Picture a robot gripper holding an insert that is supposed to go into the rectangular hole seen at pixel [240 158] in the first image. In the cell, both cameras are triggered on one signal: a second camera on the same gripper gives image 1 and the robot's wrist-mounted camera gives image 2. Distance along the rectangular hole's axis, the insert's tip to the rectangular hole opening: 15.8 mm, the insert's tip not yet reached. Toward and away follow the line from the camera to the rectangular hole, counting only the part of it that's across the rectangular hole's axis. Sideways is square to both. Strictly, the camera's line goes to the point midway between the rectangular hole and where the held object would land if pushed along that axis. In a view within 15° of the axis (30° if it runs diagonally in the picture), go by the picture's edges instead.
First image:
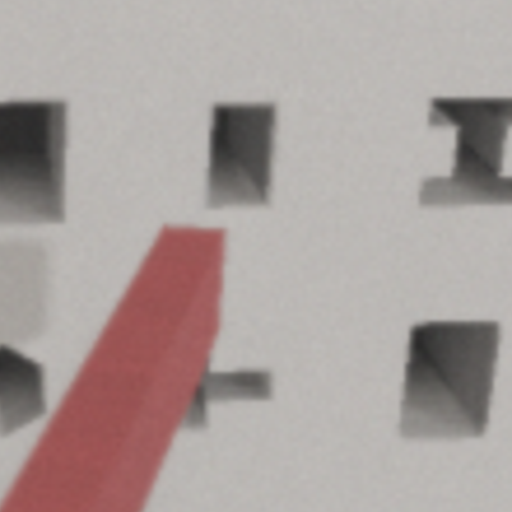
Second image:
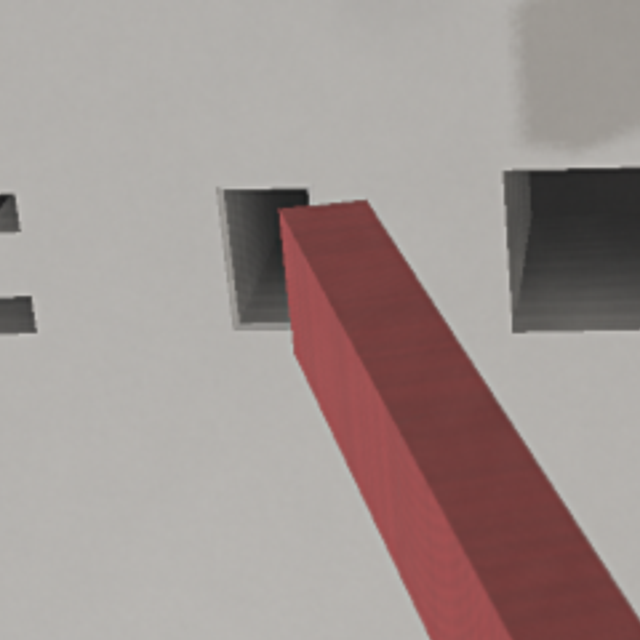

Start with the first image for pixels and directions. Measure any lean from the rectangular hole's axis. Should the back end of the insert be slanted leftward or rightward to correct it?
It should be slanted rightward.

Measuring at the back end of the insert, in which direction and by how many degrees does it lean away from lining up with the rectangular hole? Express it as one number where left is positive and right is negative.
+16°

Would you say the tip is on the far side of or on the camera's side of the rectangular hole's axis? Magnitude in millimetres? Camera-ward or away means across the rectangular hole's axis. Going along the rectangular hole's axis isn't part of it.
Far side, 1.3 mm

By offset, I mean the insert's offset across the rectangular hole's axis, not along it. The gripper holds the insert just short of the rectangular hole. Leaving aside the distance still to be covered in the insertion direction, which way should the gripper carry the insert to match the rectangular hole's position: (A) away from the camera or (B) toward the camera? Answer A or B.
B

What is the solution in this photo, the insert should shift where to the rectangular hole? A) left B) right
B

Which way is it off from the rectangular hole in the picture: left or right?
Left
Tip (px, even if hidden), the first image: (192, 277)
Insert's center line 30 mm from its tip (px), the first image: (111, 439)
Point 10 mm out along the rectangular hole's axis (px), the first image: (261, 193)
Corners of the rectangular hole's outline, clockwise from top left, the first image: (212, 107), (275, 105), (268, 208), (206, 210)
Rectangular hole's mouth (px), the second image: (272, 258)
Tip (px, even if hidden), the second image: (328, 274)
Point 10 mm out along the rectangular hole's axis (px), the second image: (246, 317)
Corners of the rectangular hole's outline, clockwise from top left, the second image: (222, 191), (307, 189), (320, 323), (238, 325)
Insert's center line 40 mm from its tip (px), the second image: (501, 585)
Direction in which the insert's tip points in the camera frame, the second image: [-0.29, -0.44, 0.85]
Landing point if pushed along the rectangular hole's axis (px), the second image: (361, 183)
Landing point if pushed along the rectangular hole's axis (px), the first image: (166, 214)
